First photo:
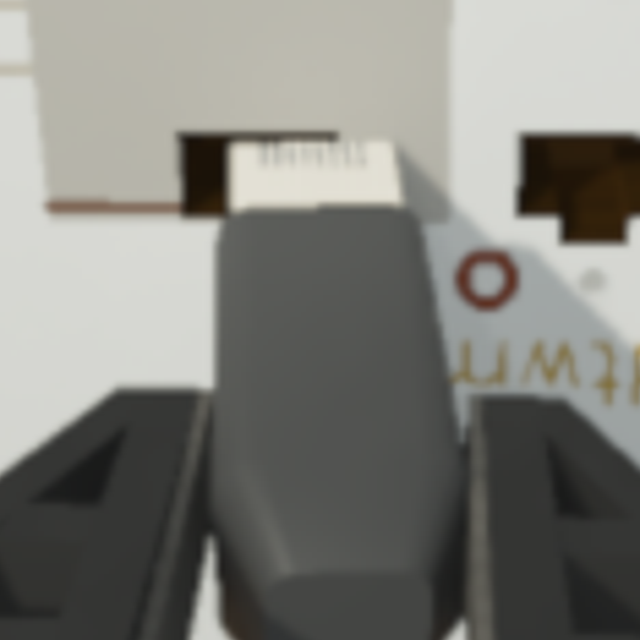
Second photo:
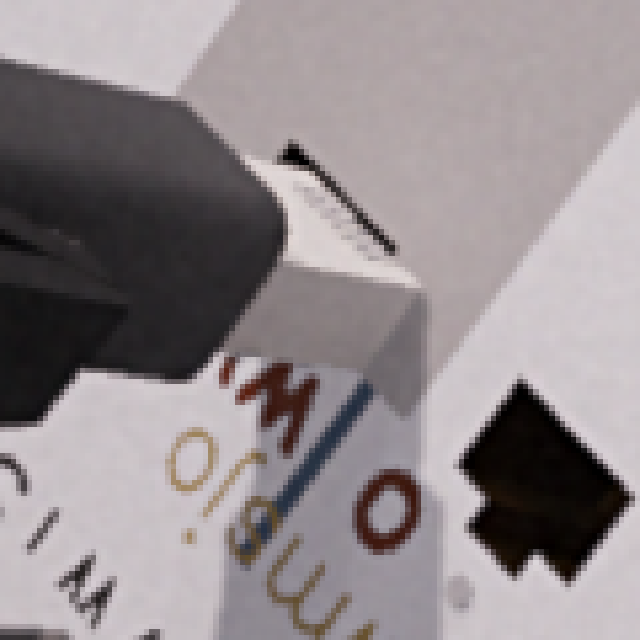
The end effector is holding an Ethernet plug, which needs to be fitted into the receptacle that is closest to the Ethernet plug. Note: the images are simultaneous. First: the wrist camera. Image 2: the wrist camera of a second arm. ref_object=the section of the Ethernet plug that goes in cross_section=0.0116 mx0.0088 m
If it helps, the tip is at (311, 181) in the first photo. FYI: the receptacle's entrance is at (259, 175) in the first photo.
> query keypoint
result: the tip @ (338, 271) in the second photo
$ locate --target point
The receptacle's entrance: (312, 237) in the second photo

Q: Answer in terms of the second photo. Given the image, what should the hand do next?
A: Tilt the Ethernet plug's tail end 5° up in the image and 4° away from the camera, pivoting on its tip. Move the Ethernet plug 2 mm up in the image and 4 mm away from the camera. Then guide it straight in.
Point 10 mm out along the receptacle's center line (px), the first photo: (247, 234)
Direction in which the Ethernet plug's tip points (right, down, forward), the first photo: [-0.06, -0.56, 0.83]
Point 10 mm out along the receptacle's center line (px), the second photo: (206, 198)
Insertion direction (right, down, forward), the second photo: [0.49, 0.14, 0.86]
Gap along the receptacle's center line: 1 mm
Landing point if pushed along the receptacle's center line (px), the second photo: (347, 274)
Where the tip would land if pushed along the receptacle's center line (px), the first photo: (312, 176)
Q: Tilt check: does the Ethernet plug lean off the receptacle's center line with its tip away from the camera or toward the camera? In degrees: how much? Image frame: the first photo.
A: Toward, 3°
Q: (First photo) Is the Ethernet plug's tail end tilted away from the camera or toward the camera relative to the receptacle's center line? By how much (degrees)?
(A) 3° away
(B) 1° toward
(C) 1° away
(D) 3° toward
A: A
